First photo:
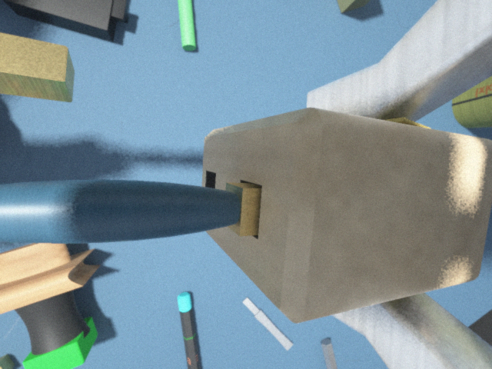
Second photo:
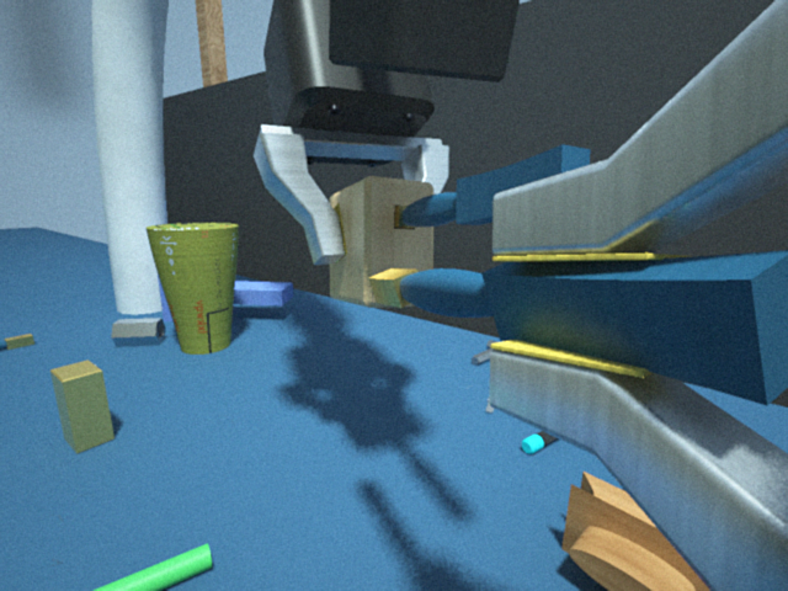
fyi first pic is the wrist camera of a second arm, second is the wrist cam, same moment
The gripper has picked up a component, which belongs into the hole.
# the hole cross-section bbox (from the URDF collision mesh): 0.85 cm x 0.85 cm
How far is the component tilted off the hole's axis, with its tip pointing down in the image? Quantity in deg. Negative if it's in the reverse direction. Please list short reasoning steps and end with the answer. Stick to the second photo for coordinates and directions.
Tip at (383, 285)
50 mm back along its center line: (492, 297)
If it were straight, that would be at (492, 297)
The difference has a component of 0.0 px down in the image
At about 5.31 px/mm, that's 0.0 / 5.31 = 0.0 mm
Its rear end leans asin(0.0 / 50) = 0° that way
=> 0
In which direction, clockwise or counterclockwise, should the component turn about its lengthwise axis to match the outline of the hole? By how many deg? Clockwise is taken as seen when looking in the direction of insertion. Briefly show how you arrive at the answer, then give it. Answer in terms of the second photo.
Across its tip, its midline runs from (379, 273) to (387, 297)
Matched to the hole, that would run from (383, 272) to (383, 298)
So it's rolled about 20° counterclockwise
=> 20 deg clockwise
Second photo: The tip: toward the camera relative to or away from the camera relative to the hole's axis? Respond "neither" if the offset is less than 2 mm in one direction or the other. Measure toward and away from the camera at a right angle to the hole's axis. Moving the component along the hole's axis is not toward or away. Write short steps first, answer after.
The second photo: tip at (383, 285), hole at (404, 280)
The first photo: tip at (70, 76), hole at (209, 188)
Let g be the gap along the axis, d the offset away from the second photo's camera, and s the offset downward in the second photo
s ≈ 2.4 mm
In the second photo it looks -6.1 mm out along the axis: 0.46 g + 0.89 d - 0.01 s = -6.1
In the first photo it looks 28.6 mm out along the axis: 0.96 g + 0.06 d + 0.28 s = 28.6
Solving: g = 30.5 mm, d = -22.6 mm
=> Toward
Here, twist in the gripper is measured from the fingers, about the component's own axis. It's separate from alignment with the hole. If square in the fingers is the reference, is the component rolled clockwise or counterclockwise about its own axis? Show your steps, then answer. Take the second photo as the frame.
Across its tip, its midline runs from (379, 273) to (387, 297)
Square in the fingers, that would run from (383, 272) to (383, 298)
So it's rolled about 20° counterclockwise
=> Counterclockwise
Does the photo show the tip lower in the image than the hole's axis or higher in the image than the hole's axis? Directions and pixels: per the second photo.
Lower
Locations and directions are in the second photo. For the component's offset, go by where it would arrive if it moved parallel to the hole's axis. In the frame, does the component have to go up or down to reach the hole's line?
It has to go up in the frame.
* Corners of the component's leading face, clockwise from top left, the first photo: (67, 46), (74, 70), (72, 102), (64, 81)
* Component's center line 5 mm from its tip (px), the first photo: (39, 71)
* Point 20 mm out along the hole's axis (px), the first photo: (125, 187)
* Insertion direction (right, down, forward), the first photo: [0.91, 0.02, 0.42]
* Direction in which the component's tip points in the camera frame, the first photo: [0.91, 0.02, 0.42]
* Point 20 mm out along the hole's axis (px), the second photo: (430, 282)
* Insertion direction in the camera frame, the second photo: [-0.43, -0.06, 0.90]
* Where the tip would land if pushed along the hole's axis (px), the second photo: (348, 282)
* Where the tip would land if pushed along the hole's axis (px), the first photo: (214, 99)
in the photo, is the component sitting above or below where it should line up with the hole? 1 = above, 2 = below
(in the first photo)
1
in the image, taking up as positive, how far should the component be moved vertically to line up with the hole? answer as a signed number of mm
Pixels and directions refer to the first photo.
-22.6 mm
